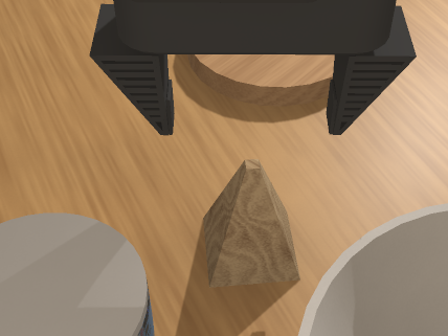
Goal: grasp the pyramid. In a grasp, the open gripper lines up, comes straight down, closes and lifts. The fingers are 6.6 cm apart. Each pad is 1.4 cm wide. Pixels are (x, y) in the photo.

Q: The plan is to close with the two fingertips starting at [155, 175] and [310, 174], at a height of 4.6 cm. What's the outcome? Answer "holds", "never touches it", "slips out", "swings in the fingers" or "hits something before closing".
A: holds
